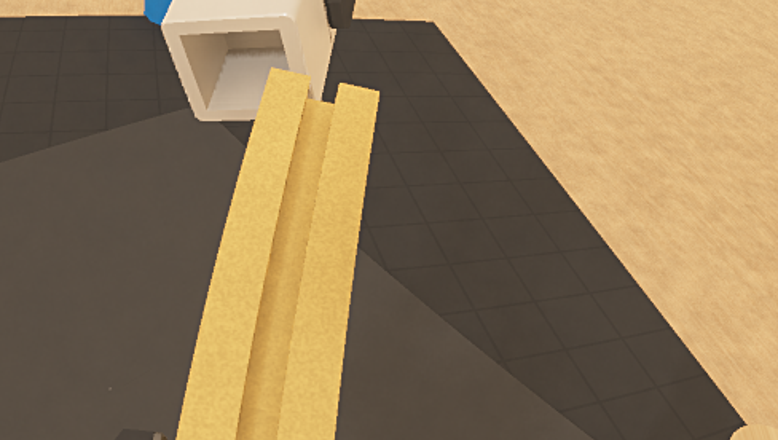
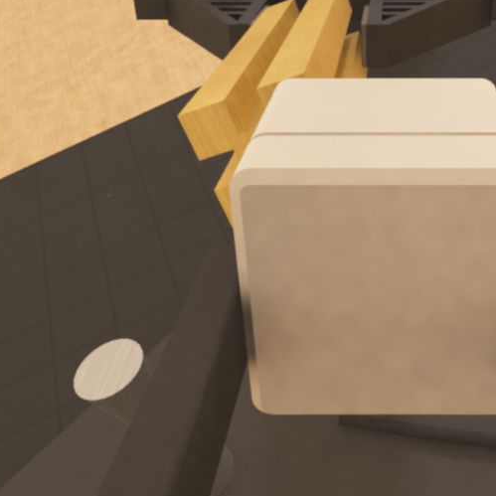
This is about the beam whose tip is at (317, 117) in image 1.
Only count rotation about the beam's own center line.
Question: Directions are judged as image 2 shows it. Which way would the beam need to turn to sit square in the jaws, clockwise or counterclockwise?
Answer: clockwise
